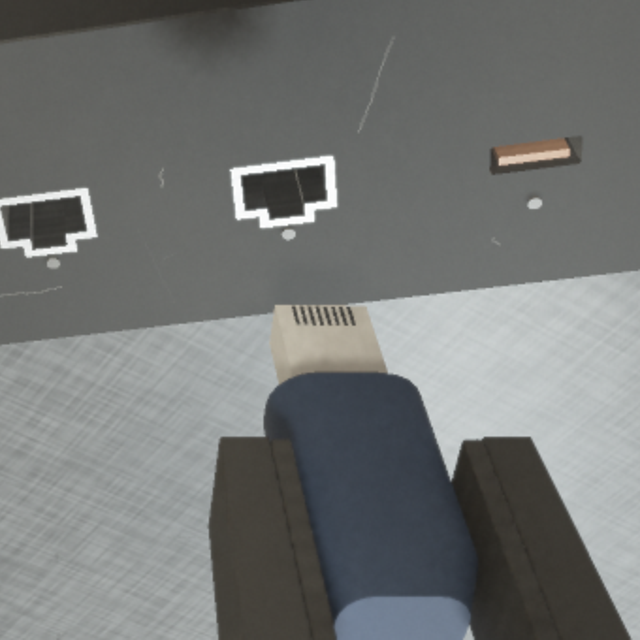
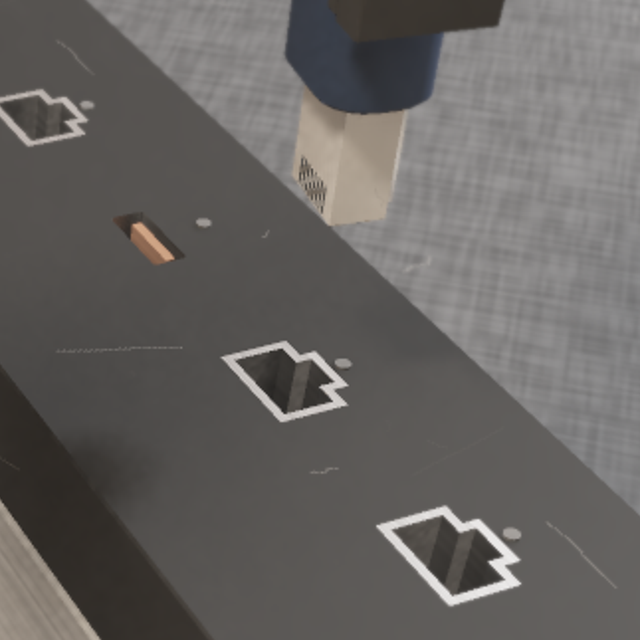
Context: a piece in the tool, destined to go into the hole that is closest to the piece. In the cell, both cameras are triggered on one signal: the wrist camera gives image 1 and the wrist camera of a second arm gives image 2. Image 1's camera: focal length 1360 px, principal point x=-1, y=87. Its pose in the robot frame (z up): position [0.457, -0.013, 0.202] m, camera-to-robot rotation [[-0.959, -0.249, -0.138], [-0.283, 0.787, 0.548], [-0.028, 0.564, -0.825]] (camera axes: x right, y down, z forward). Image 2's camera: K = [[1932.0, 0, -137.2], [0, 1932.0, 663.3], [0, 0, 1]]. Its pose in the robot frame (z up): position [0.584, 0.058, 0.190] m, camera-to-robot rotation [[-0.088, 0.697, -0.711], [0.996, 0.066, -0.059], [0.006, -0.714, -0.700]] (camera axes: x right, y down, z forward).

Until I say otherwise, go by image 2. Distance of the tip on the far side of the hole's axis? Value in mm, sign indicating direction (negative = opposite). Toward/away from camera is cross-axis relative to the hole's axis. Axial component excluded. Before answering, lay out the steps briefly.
Image 2: tip at x=337, y=198, hole at x=283, y=380
Image 1: tip at x=316, y=323, hole at x=284, y=187
Let g be the gap along the axis, d the offset away from image 2's camera, and s the offset to the right in image 2
s ≈ 2.1 mm
In image 2 it looks 21.2 mm out along the axis: 0.82 g + 0.58 d = 21.2
In image 1 it looks 0.2 mm across the axis (right is positive): 0.72 d - 0.69 s = 0.2
Solving: g = 24.2 mm, d = 2.3 mm
So: 2.3
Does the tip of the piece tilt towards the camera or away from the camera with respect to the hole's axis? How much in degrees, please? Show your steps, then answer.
If it were straight, the piece would be seen about 60° from end-on
It's seen about 61° from end-on
Its rear end leans 61 - 60 = 1° away from the camera, so its tip points towards the camera
So: Towards, 1 deg
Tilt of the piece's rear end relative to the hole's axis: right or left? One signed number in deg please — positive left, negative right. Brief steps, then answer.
Tip at x=337, y=198
10 mm back along its center line: x=350, y=118
If it were straight, that would be at x=353, y=118
The difference has a component of 3.4 px left
At about 9.23 px/mm, that's 3.4 / 9.23 = 0.4 mm
Its rear end leans asin(0.4 / 10) = 2° that way, so its tip points right
So: 2
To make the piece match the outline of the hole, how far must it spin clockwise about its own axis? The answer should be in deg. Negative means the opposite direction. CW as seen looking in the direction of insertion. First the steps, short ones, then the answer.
Across its tip, its midline runs from x=300, y=203 to x=373, y=193
Matched to the hole, that would run from x=304, y=206 to x=370, y=190
So it's rolled about 11° clockwise
So: -11
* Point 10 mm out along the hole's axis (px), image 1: x=294, y=233
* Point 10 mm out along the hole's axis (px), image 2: x=296, y=312
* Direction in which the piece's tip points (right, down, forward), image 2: [0.03, 0.73, 0.69]
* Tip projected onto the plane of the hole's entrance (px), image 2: x=302, y=373
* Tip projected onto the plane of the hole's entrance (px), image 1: x=288, y=203
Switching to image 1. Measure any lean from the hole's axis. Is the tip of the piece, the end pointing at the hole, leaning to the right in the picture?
No
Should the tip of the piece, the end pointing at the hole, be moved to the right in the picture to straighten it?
Yes
